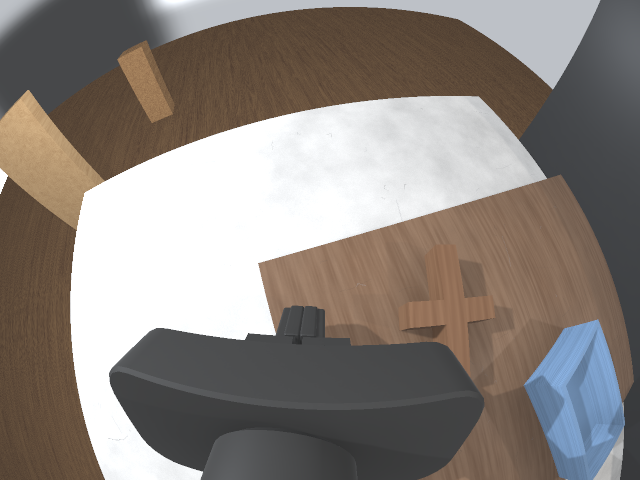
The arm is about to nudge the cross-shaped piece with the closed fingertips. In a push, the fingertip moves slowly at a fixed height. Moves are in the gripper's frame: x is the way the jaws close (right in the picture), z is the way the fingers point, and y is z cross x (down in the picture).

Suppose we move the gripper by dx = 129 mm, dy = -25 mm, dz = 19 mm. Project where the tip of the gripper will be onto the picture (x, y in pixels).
(482, 268)

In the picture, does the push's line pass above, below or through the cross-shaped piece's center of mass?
Above it

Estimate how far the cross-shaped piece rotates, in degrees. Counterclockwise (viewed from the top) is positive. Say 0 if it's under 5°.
-62
